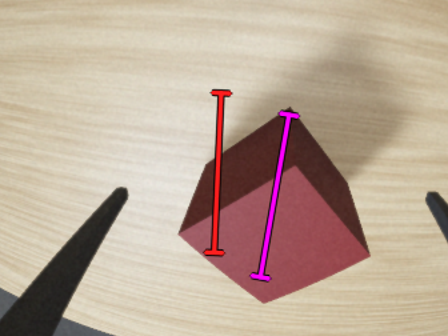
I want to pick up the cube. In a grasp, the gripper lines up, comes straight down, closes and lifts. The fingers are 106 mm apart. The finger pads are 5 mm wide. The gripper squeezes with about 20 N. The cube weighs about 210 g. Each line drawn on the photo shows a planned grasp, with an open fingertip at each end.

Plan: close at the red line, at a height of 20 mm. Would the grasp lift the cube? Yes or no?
No
